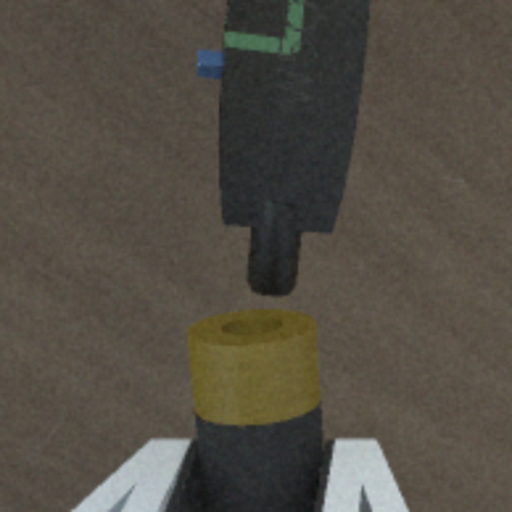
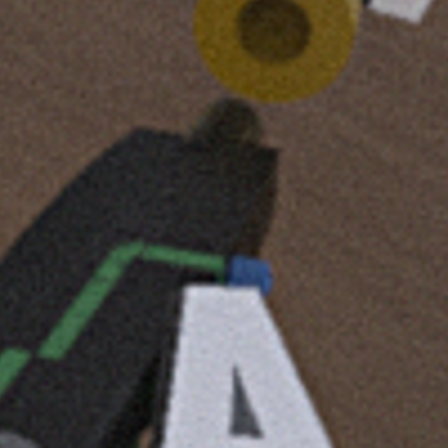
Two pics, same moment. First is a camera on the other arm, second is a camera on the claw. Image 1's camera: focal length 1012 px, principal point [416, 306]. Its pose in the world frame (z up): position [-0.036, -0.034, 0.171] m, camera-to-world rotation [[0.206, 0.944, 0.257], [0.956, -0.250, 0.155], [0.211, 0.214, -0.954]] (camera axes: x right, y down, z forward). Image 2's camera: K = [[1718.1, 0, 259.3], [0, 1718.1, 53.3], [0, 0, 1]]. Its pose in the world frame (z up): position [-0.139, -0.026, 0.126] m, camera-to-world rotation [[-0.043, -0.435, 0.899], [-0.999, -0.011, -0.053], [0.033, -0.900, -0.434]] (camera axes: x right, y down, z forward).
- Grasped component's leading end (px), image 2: [235, 122]
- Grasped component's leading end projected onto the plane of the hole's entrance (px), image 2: [237, 114]
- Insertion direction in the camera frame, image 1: [0.03, 0.96, 0.27]
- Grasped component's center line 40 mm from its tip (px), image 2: [50, 377]
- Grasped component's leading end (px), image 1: [270, 291]

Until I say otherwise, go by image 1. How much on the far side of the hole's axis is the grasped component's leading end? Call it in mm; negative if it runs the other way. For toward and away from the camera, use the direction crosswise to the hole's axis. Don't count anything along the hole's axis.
8.2

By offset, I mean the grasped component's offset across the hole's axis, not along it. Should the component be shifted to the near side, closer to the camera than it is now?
Yes
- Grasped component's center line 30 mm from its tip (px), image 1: [296, 20]
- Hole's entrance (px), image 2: [273, 29]
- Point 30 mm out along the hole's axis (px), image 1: [228, 33]
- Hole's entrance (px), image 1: [251, 326]

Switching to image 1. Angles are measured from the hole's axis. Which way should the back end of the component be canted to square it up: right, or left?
It should be canted left.

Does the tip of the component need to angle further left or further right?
Further right
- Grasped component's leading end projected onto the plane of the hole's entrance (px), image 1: [271, 304]
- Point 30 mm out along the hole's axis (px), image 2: [221, 197]

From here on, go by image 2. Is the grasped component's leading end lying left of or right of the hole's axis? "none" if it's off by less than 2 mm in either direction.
none

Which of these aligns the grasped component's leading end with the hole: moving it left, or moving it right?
Right

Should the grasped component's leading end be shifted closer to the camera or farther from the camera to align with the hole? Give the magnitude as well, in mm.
Closer, 8.5 mm

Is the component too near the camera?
No

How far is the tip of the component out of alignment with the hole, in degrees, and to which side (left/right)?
9 degrees, right
